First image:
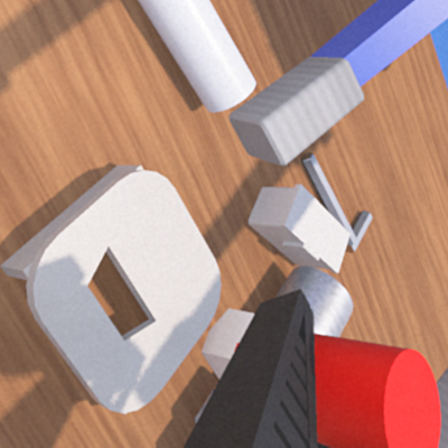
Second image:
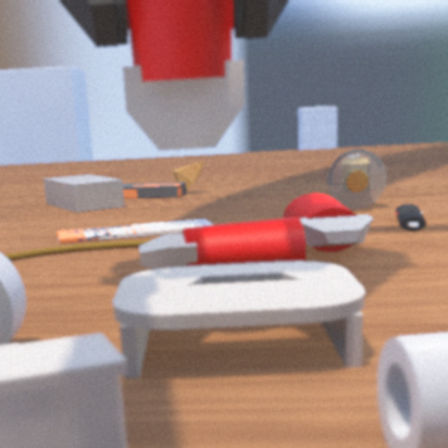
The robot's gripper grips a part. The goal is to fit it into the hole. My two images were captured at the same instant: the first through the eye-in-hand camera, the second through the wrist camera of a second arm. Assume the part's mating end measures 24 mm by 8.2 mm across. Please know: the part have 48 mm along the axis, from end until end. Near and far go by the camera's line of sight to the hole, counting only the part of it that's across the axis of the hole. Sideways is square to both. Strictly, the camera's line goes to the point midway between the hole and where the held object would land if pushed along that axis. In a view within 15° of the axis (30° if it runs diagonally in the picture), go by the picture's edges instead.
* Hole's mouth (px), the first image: (120, 298)
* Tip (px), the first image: (215, 357)
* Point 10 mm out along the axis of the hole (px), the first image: (145, 304)
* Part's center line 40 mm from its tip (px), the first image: (373, 401)
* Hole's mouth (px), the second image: (243, 278)
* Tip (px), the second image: (187, 148)
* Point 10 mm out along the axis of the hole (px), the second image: (241, 232)
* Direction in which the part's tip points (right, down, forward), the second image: [0.05, 0.94, 0.33]
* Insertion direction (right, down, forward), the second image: [0.05, 0.94, 0.33]
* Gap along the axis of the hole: 2.80 cm
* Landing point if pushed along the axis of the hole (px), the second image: (194, 279)
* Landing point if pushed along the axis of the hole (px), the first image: (137, 335)
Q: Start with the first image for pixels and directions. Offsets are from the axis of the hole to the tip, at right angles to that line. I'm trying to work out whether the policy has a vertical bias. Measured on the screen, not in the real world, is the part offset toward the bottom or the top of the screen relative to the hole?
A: Bottom
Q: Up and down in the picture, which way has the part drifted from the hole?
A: Down
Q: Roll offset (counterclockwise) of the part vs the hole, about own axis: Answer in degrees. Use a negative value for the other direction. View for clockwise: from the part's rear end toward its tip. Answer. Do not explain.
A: 2
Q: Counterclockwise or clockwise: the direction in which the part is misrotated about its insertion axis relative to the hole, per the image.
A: counterclockwise
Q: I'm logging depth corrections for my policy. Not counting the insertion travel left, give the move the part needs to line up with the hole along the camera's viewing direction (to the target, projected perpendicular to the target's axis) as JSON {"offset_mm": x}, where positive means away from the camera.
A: {"offset_mm": -8.6}
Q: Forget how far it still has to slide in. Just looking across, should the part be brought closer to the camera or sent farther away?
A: closer
